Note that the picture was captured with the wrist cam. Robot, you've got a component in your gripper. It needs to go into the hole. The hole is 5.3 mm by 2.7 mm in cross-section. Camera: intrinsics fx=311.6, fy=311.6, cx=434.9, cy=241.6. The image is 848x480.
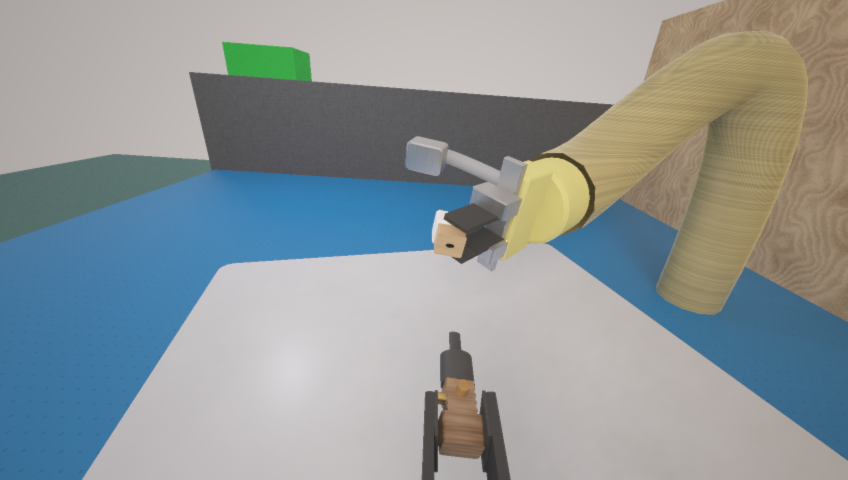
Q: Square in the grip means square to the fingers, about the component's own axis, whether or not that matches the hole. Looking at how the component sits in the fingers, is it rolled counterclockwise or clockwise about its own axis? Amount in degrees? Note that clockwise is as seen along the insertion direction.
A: Hard to tell from this view: probably between 36 degrees clockwise and 2 degrees clockwise. I'd look again from closer, or from another side.
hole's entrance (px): (449, 245)
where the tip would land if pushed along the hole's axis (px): (449, 249)
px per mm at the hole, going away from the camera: 1.4
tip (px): (454, 333)
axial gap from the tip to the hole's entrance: 70 mm
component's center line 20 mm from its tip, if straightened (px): (456, 373)
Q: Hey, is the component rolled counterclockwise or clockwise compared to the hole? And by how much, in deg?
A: Unclear from this view: somewhere between 18 degrees clockwise and 16 degrees counterclockwise. I'd look again from closer, or from another side.
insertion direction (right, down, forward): [0.01, -0.50, 0.86]
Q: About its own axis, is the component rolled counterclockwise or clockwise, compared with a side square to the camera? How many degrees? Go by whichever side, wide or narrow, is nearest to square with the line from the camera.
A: Can't tell exactly from this view: somewhere between 35 degrees clockwise and 1 degree clockwise. A closer look or another angle would help.
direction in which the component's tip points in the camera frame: [0.01, -0.50, 0.86]
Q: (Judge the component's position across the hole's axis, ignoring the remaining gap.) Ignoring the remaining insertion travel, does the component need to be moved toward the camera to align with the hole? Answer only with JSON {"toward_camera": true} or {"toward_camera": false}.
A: {"toward_camera": true}
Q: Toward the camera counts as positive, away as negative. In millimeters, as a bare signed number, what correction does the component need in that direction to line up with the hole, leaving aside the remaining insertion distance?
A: 3
